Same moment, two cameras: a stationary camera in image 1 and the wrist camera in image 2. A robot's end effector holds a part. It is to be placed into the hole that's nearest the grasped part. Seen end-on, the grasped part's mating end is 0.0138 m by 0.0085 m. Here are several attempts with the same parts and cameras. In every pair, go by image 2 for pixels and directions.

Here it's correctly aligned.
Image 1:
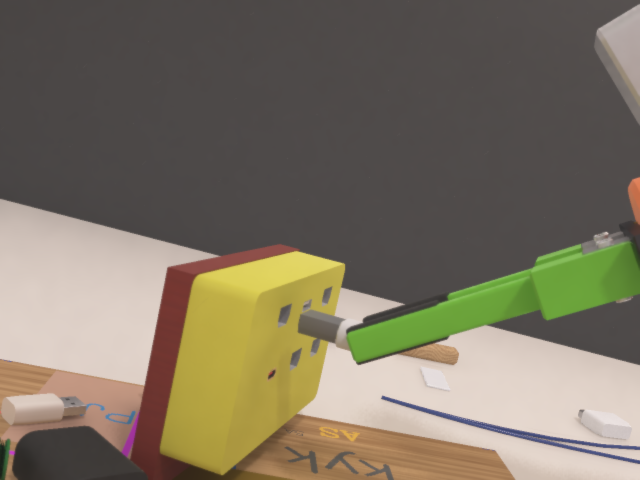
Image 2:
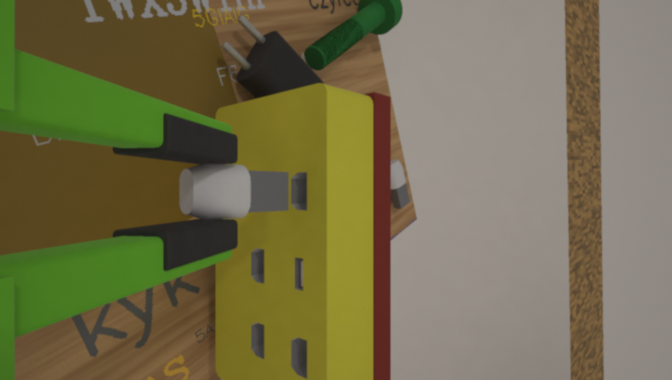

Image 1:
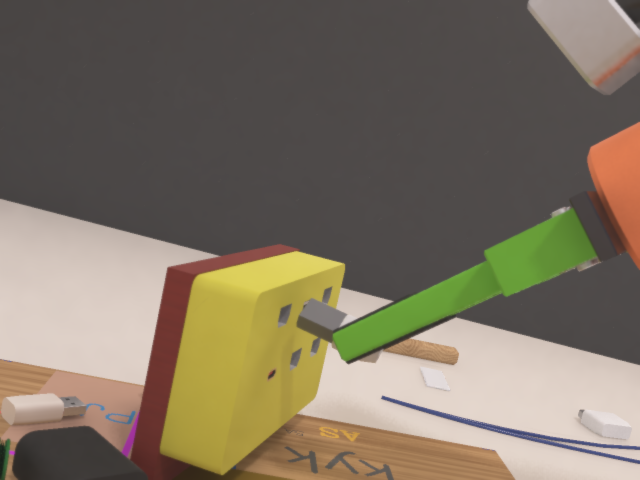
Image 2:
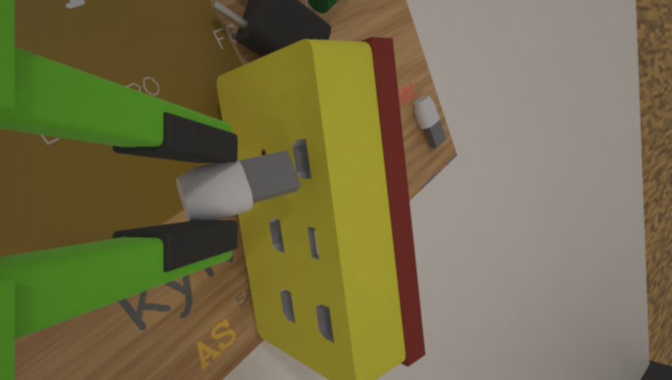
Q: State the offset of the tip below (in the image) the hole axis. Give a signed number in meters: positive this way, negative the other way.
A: 0.0040

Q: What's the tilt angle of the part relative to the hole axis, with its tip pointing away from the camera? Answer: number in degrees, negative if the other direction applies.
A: -10

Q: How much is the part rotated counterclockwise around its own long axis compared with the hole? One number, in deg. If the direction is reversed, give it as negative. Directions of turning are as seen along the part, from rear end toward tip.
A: 25

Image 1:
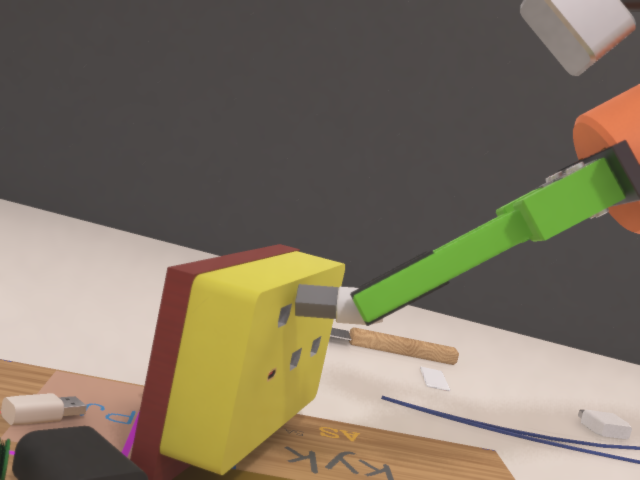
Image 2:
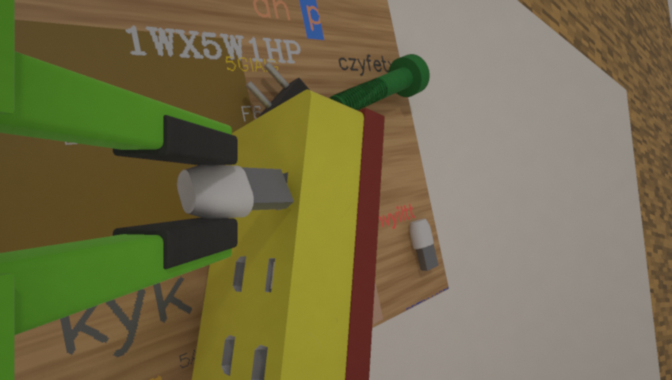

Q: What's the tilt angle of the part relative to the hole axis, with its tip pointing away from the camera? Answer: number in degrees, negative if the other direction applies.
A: 12

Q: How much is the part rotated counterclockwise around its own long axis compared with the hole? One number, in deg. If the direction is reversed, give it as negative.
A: 24
